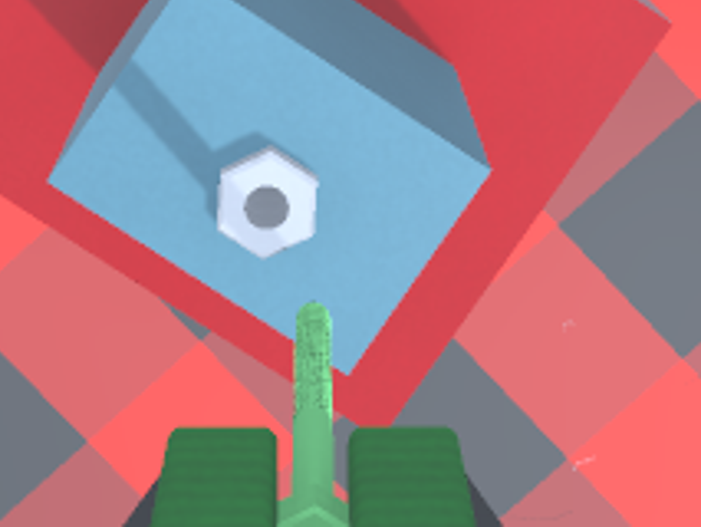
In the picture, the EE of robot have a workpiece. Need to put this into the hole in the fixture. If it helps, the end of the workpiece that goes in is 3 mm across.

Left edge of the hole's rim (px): (244, 207)
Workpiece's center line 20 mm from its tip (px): (313, 476)
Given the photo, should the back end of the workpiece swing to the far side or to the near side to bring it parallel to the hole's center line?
Far side
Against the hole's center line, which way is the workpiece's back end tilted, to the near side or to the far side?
Near side
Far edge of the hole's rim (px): (266, 229)
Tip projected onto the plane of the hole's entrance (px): (312, 295)
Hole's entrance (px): (266, 207)
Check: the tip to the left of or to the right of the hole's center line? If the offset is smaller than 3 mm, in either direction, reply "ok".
Right
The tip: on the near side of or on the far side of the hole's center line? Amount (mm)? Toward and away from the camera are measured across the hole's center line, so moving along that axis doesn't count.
Far side, 8.0 mm
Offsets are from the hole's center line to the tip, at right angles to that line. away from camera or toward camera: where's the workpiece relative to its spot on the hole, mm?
away from camera, 8.0 mm
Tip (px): (313, 318)
